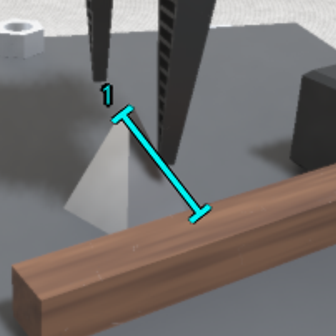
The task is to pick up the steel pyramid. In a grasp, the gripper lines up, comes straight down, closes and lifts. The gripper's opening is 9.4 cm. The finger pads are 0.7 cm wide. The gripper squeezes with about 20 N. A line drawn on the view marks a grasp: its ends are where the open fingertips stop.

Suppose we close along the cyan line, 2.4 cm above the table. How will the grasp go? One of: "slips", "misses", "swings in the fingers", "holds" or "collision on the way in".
slips
